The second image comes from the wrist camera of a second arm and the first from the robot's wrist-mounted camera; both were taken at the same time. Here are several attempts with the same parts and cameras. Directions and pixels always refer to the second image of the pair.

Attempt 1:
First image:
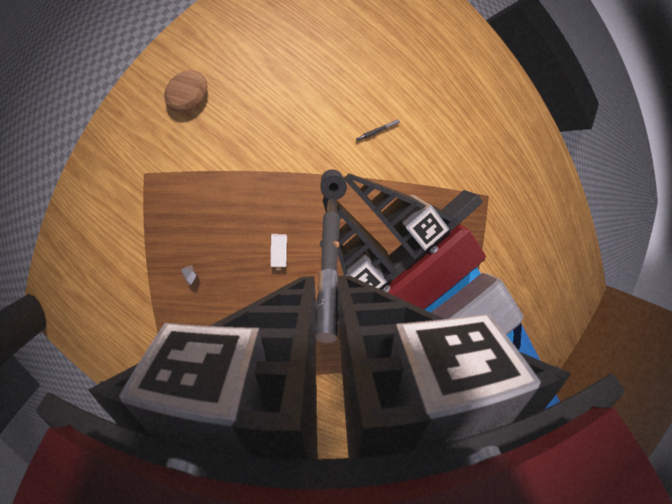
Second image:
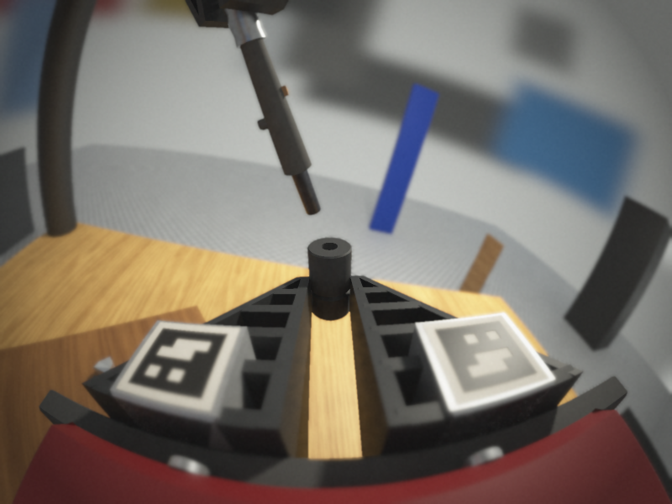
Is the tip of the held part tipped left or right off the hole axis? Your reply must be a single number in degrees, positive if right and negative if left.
15.9
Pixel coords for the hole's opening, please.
(329, 246)
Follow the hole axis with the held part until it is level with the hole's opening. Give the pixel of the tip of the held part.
(315, 250)

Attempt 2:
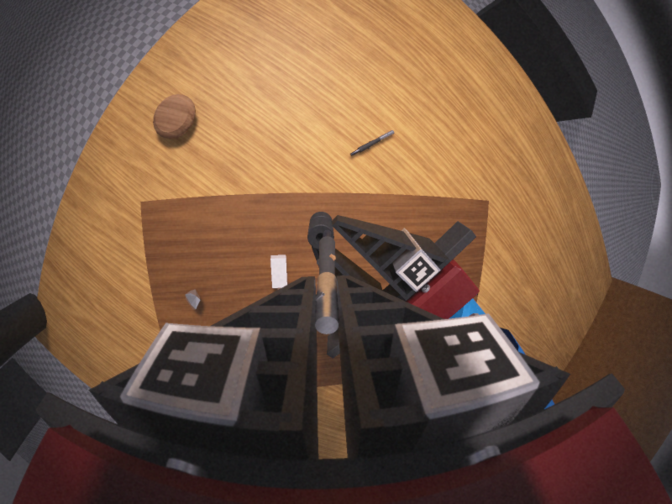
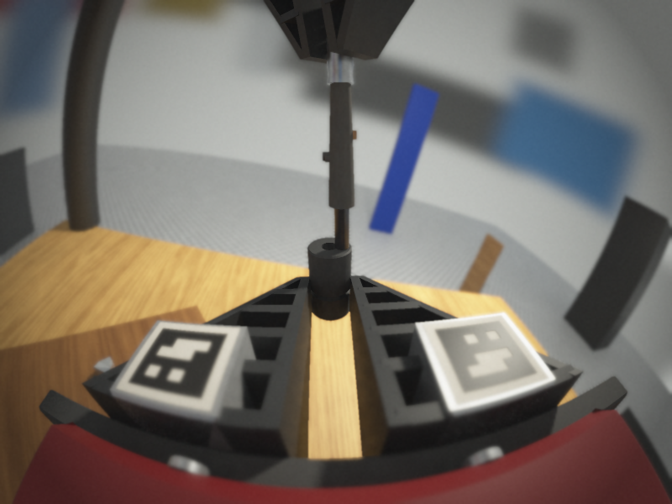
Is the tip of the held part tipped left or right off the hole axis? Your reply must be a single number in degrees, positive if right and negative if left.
0.8
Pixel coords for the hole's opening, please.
(329, 246)
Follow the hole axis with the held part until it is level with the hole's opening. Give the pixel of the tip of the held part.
(342, 247)

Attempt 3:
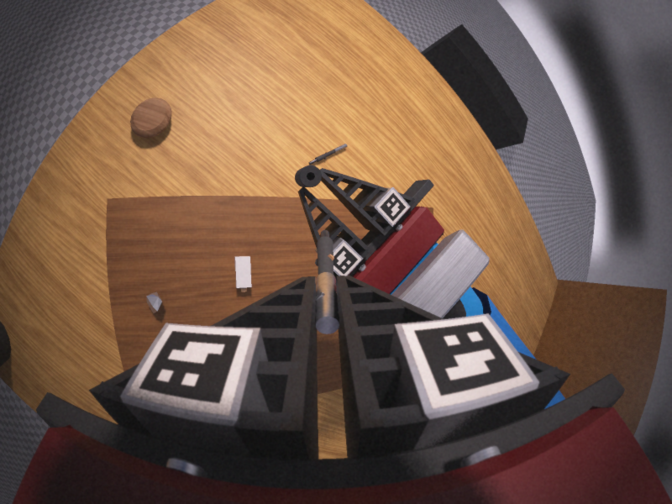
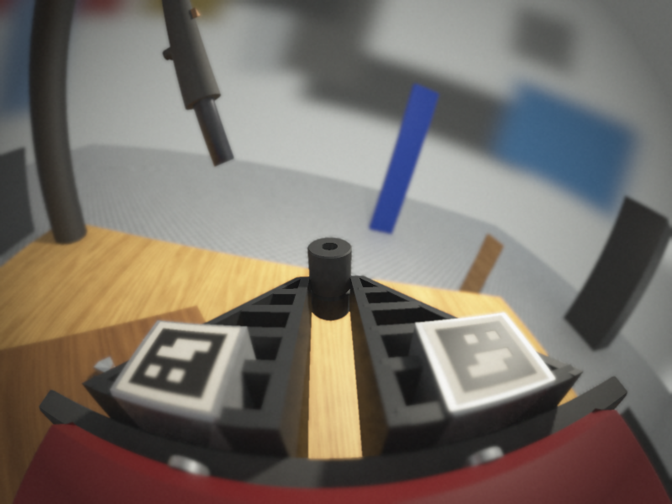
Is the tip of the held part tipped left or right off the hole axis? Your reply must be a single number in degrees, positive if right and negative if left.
15.7
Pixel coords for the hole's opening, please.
(329, 246)
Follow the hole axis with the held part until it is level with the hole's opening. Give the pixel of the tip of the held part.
(246, 290)

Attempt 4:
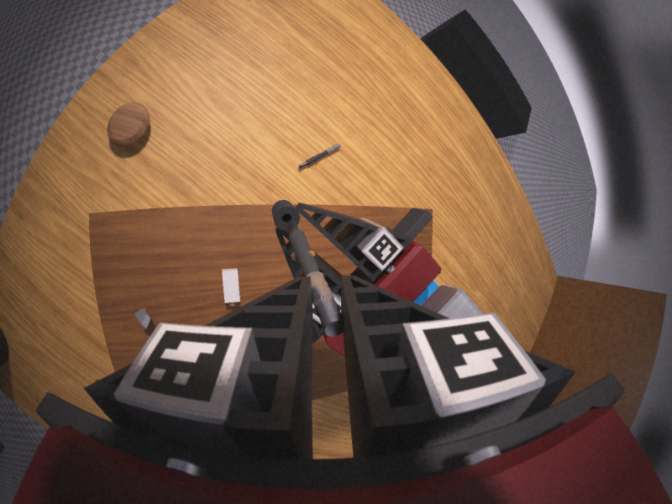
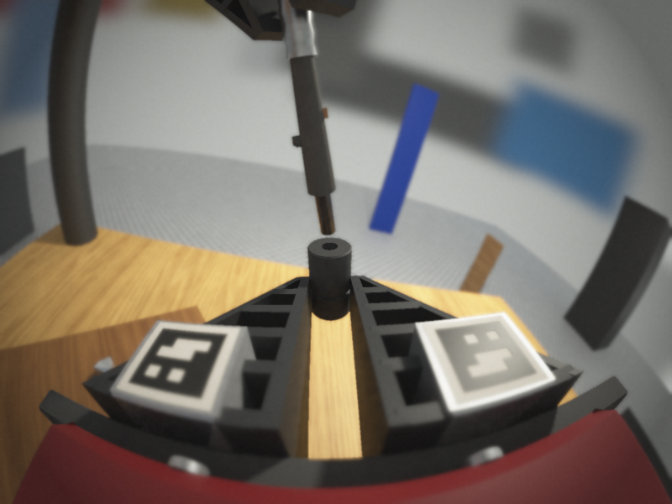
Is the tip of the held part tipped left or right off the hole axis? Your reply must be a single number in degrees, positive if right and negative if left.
6.7
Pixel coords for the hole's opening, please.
(329, 246)
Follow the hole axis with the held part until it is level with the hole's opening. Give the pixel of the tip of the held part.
(328, 251)

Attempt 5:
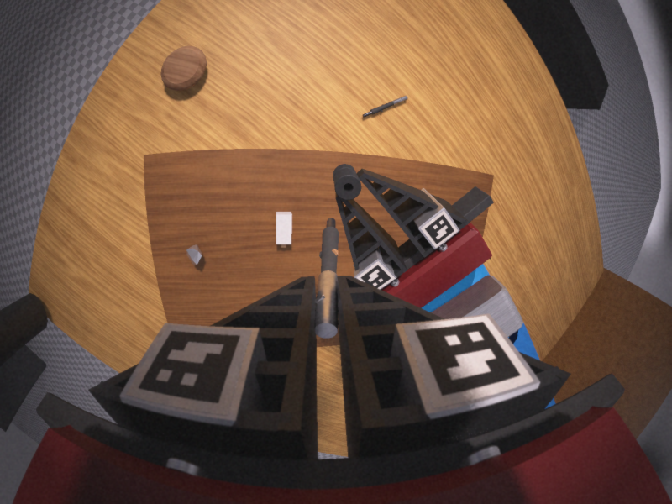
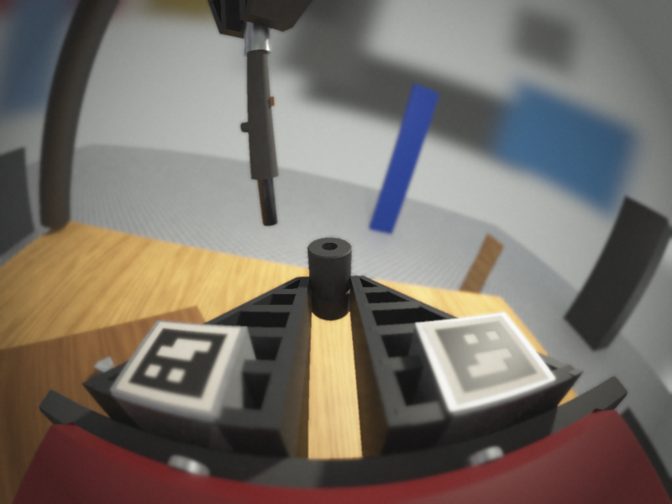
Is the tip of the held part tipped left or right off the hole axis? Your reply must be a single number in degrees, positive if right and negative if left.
1.5
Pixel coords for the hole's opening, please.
(329, 246)
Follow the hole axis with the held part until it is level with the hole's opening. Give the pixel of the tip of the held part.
(273, 254)

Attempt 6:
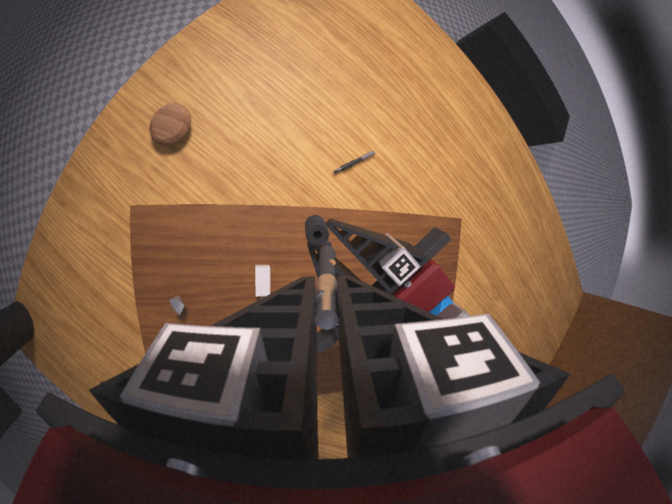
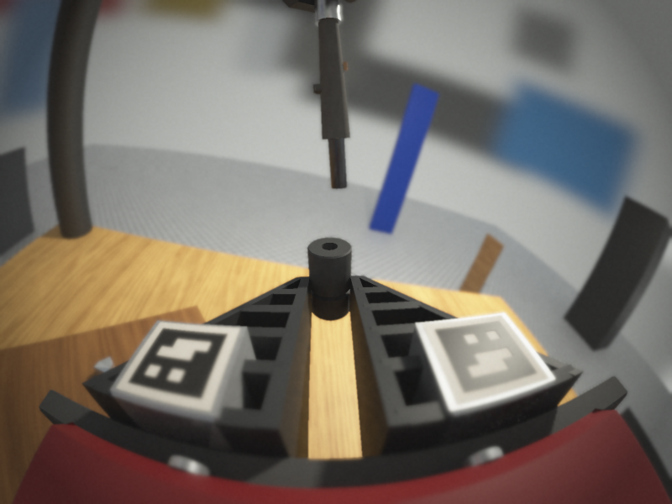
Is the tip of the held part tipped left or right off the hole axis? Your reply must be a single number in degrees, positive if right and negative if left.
3.5
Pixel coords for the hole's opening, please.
(329, 246)
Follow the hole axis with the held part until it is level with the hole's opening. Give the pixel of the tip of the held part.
(339, 250)
